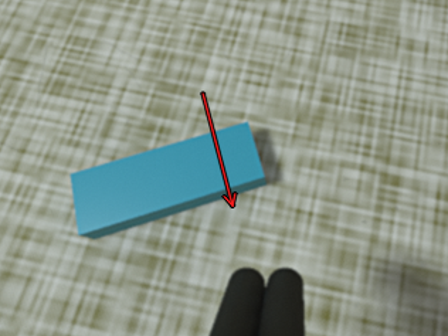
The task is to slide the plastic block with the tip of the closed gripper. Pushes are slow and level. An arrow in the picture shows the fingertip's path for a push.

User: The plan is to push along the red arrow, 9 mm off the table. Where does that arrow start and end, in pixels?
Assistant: From (202, 93) to (232, 205)

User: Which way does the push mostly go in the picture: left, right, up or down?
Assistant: down

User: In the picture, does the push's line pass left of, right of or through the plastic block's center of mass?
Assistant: Right of it

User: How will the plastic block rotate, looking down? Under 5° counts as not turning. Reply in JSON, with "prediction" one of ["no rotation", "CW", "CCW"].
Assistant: {"prediction": "CW"}
